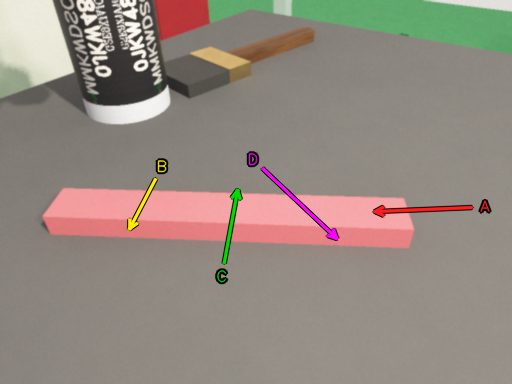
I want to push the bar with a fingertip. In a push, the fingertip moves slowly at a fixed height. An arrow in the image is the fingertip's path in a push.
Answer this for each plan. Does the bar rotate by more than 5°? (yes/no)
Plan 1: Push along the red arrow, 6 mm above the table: no
